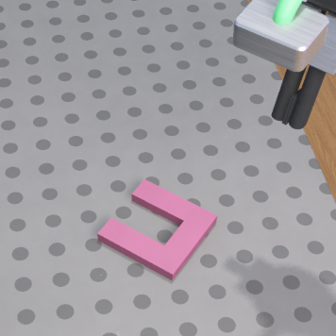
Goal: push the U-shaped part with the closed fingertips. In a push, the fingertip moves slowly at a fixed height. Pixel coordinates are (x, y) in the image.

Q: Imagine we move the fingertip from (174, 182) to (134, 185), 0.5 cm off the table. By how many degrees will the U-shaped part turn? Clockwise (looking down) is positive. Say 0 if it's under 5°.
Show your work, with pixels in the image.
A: In the image, it goes mostly left.
The center of mass is at (162, 230).
The push's line passes above the center of mass.
Pushing left, above the center of mass, turns it counterclockwise.
Answer: -16
